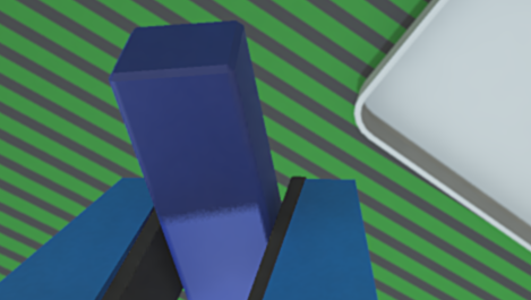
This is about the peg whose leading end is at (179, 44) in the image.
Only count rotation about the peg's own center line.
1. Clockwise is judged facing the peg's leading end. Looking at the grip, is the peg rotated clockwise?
No
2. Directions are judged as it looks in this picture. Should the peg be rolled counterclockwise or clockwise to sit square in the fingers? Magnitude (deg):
Clockwise, 10°
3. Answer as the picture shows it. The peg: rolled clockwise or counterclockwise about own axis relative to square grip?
Counterclockwise
